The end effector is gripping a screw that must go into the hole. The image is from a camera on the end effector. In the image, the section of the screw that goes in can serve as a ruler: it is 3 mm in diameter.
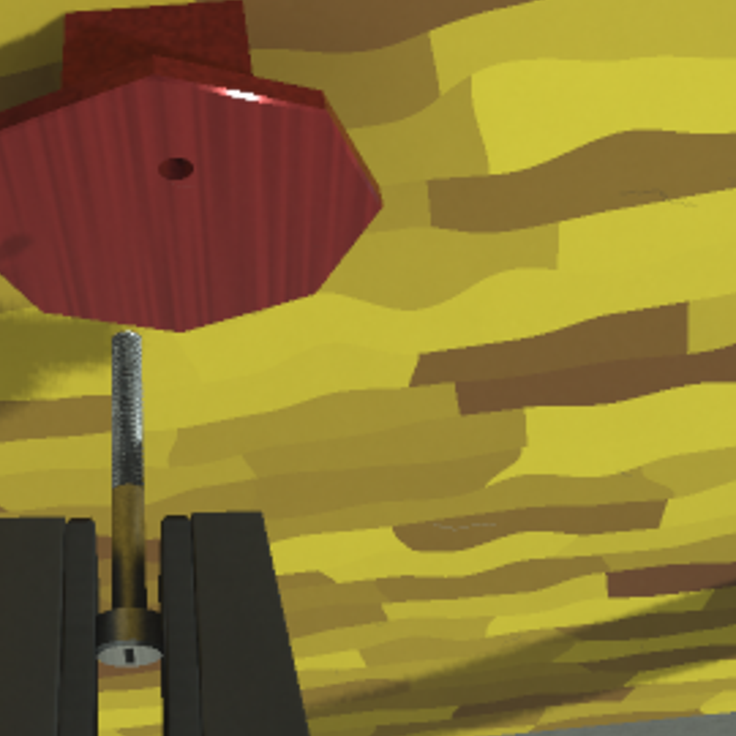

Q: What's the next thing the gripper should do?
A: Shift the screw 6 mm to the right and 2 mm nearer to the camera. Then slide it straight in.
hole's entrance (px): (175, 169)
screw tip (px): (126, 337)
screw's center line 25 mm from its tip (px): (129, 627)
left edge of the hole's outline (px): (157, 169)
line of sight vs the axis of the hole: 52°
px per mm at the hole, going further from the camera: 5.6
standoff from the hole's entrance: 19 mm
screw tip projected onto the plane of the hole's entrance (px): (125, 182)
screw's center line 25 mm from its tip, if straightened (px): (129, 627)
